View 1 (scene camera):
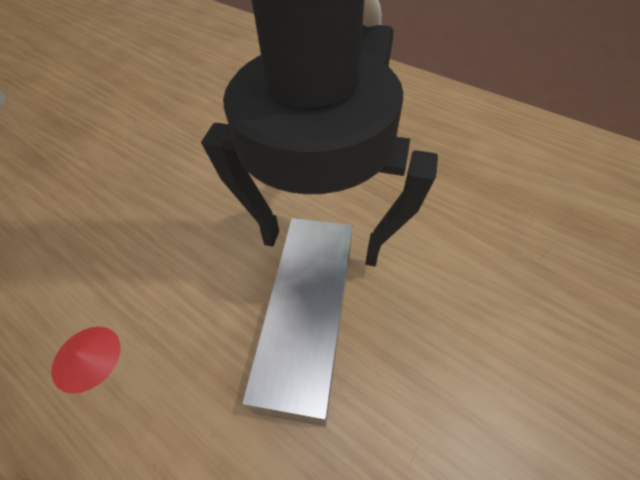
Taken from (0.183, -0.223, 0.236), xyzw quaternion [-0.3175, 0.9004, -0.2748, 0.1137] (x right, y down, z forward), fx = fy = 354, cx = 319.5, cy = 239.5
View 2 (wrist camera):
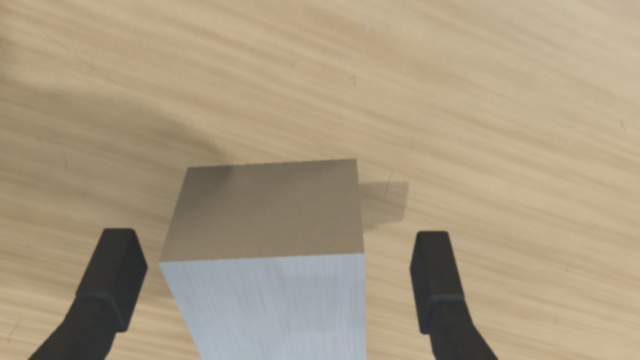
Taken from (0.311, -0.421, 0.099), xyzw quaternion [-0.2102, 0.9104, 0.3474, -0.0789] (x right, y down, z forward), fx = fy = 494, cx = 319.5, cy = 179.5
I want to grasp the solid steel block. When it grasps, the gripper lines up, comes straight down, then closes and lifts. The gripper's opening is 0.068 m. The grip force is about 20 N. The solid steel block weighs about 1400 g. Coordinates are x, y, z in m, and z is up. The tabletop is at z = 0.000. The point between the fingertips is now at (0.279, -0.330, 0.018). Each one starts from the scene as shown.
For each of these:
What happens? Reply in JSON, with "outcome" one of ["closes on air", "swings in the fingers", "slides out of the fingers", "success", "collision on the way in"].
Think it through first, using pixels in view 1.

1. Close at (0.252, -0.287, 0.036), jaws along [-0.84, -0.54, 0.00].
Open fingertips: (255, 295) and (365, 305)
Their height above the table: 0.036 m
Way in: clear.
Between the pads: nothing. They close 0.004 m short of it.
Answer: {"outcome": "closes on air"}

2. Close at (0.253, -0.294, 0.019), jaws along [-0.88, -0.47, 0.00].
Open fingertips: (266, 294) and (367, 311)
Their height above the table: 0.019 m
Way in: clear.
The fingers overlap it by 0.013 m from their tips.
Width at the pads: 0.044 m
Once gripped, the pads press on it head-on.
Weight: about 1400 g
Center of mass: (307, 311), 0.006 m horizontally from the middle of where it's gripped
The pads can hold that.
Answer: {"outcome": "success"}
